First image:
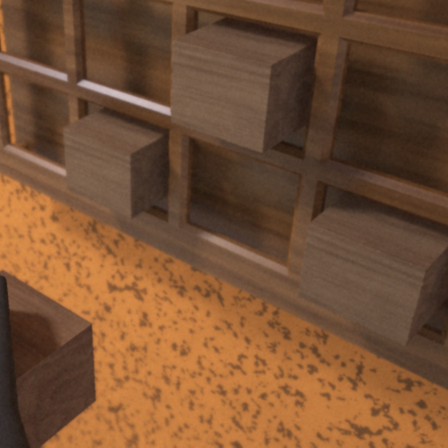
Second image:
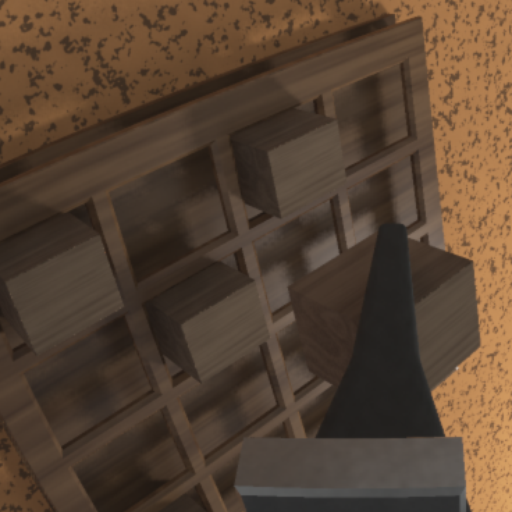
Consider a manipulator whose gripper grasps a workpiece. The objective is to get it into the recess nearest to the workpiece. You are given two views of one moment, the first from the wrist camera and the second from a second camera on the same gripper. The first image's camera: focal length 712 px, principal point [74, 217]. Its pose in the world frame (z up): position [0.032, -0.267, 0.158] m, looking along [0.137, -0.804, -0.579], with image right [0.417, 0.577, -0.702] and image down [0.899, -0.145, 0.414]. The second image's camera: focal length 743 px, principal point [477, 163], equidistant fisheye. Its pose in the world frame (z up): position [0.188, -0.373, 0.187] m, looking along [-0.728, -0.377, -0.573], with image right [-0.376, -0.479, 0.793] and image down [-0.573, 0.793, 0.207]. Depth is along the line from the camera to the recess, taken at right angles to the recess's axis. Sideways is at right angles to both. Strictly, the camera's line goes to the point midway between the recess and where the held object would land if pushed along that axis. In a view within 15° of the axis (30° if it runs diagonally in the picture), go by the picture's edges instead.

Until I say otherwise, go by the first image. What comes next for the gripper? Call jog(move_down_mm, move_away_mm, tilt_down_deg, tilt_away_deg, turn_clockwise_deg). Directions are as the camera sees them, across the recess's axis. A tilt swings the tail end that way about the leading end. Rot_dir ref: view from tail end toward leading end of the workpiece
jog(0.1, 0.0, 0, 0, 0)
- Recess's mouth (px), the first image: [234, 203]
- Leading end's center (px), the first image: [49, 333]
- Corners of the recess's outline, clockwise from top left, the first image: [186, 139], [296, 177], [283, 269], [182, 225]
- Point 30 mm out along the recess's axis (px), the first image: [163, 253]
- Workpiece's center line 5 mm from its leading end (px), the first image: [31, 346]
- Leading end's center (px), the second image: [344, 298]
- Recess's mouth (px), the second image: [175, 214]
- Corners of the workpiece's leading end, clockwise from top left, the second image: [286, 286], [381, 227], [394, 308], [308, 370]
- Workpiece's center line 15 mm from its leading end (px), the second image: [397, 323]
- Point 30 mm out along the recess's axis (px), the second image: [237, 246]
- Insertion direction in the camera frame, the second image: [-0.79, -0.21, 0.57]
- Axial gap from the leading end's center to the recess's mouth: 68.3 mm
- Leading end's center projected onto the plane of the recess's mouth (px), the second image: [176, 214]
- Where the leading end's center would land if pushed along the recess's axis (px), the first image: [234, 203]
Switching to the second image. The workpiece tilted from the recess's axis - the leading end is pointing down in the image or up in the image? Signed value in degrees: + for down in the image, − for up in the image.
0
